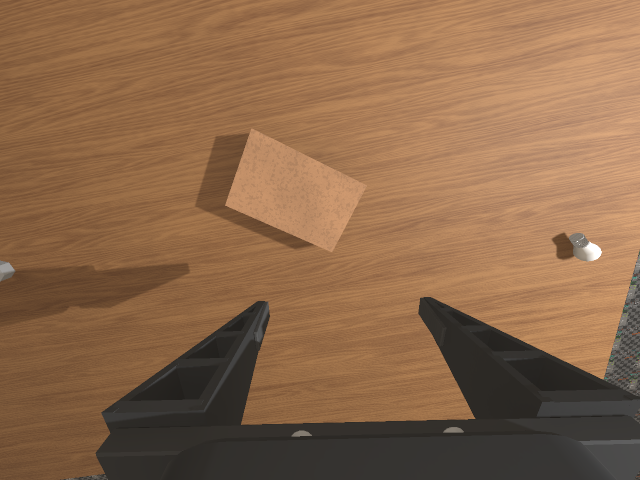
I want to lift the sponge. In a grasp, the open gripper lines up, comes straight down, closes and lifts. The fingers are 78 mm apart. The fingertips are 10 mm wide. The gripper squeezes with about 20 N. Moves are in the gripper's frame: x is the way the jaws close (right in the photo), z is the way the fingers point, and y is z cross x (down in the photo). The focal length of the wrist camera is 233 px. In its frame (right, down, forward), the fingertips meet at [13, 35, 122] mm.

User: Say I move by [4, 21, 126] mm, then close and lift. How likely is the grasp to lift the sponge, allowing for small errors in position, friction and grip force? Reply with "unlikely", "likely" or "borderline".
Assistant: unlikely

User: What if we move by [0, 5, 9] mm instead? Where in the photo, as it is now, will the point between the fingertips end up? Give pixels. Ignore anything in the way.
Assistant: [342, 305]

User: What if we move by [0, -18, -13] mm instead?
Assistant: [347, 290]

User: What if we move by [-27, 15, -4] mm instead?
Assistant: [292, 337]

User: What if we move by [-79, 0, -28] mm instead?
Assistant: [157, 353]
